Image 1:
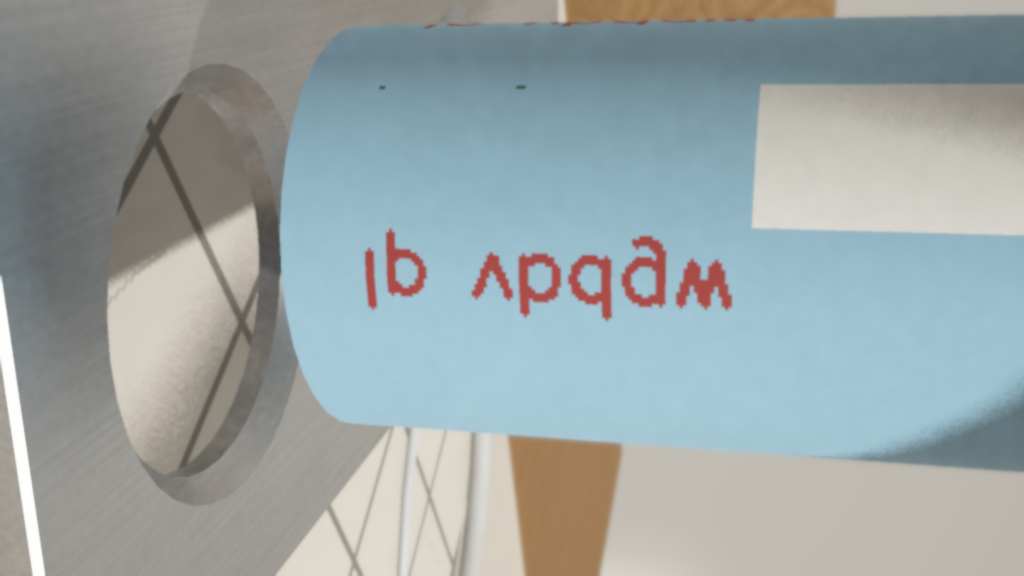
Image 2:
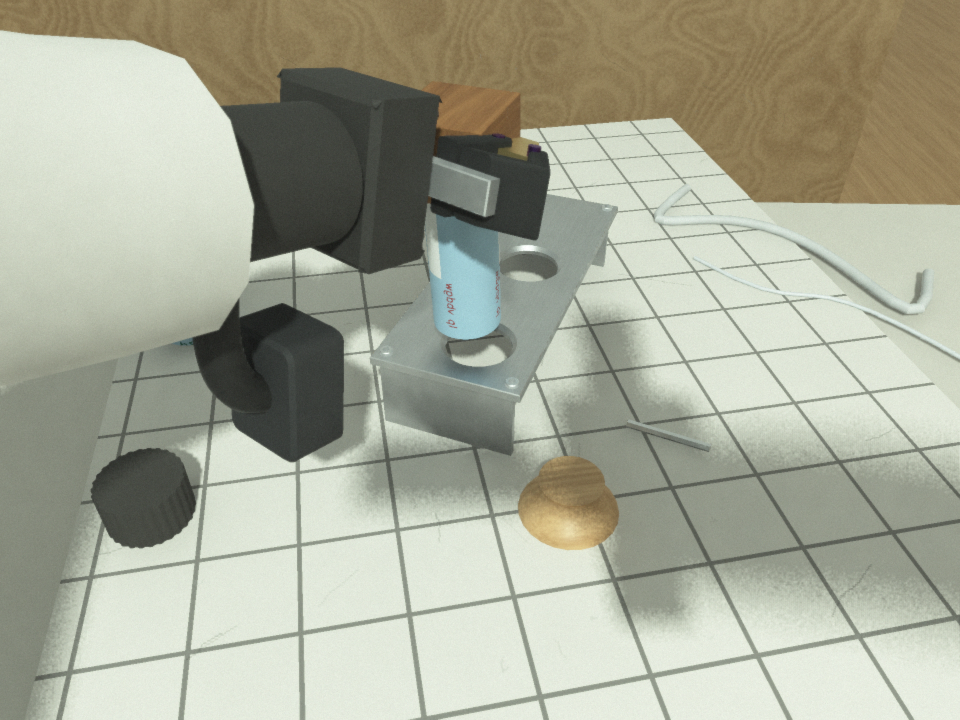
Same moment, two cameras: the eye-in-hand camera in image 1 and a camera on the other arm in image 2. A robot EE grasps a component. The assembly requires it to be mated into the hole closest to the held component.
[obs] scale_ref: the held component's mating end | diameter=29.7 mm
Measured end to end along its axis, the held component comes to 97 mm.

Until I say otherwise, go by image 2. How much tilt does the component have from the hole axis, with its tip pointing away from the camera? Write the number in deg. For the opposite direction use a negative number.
1.7
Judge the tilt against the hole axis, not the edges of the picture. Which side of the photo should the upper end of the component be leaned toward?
The right.
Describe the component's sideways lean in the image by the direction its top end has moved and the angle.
Left, 2.2°
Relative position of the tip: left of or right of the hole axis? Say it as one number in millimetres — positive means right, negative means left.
-5.0
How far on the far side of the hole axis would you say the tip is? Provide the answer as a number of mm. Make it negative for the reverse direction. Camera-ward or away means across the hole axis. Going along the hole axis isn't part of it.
1.8
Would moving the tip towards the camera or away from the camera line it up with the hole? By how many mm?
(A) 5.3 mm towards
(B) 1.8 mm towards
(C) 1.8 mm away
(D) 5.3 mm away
B
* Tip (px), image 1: (367, 226)
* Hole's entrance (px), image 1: (226, 285)
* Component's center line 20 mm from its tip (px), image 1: (629, 234)
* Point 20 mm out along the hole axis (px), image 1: (471, 298)
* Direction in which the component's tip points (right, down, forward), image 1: [-0.97, -0.04, 0.25]
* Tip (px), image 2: (467, 317)
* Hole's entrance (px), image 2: (478, 341)
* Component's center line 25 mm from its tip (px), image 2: (464, 271)
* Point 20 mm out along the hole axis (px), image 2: (478, 305)
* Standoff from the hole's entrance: 12.1 mm
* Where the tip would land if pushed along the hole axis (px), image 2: (467, 339)
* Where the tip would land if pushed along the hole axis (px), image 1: (219, 220)
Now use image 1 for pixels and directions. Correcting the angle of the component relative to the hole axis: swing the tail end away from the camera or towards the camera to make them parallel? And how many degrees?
2.7 degrees away
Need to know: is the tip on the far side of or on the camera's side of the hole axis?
Camera's side
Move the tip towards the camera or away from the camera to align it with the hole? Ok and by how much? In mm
1.6 mm away
